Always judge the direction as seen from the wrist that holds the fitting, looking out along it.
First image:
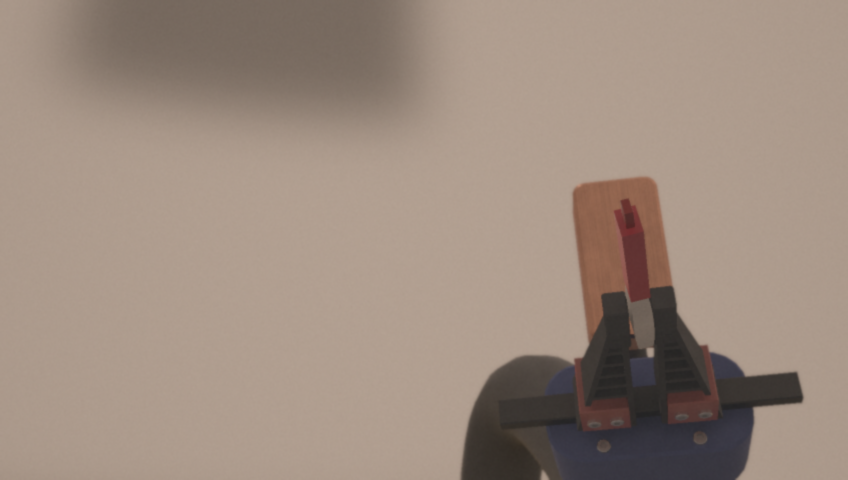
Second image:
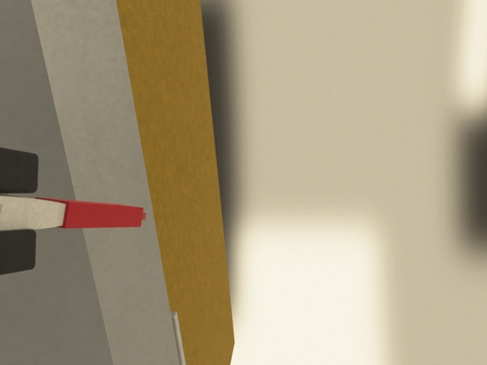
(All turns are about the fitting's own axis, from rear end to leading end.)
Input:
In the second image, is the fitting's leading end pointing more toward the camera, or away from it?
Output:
Away
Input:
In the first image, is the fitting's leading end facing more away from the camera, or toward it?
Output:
Toward
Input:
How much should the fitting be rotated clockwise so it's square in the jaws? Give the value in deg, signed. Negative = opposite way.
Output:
-8
